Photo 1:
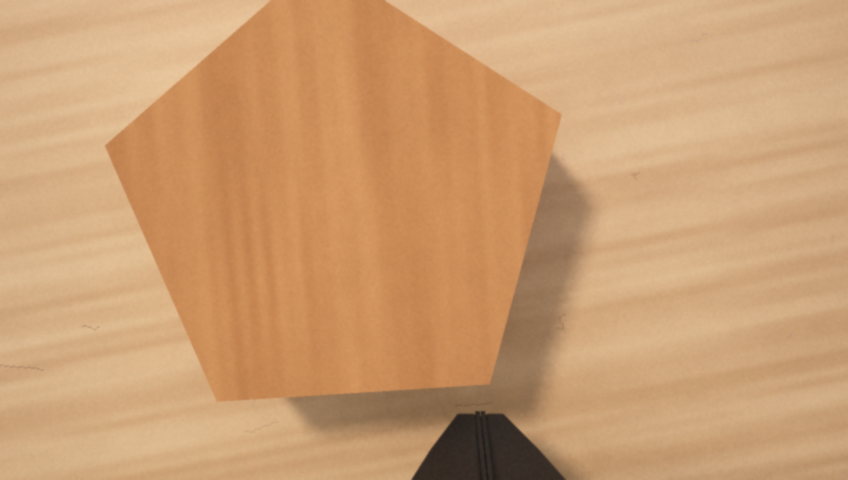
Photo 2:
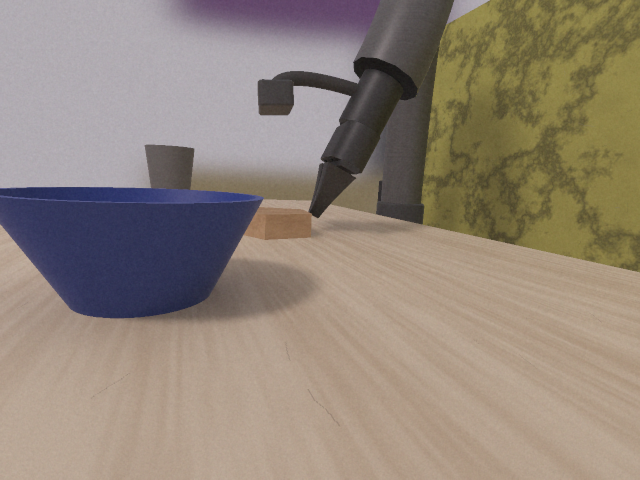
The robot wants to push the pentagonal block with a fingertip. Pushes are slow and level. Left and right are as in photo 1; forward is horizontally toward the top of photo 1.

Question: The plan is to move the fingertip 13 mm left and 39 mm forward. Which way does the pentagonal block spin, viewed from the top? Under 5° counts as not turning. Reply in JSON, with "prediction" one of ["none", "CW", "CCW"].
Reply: {"prediction": "CCW"}
